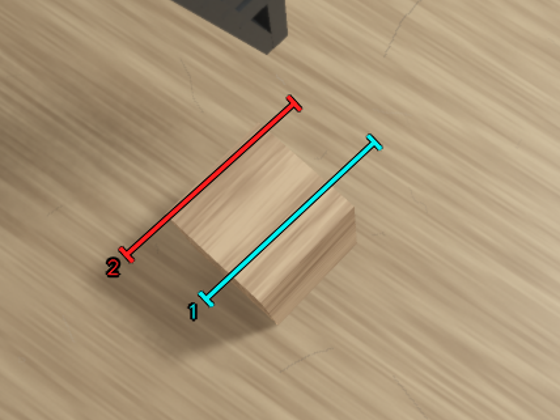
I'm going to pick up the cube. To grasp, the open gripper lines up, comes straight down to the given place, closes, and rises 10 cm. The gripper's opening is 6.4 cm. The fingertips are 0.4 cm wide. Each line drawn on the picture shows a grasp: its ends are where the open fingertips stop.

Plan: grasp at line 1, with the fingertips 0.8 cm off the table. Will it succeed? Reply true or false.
true
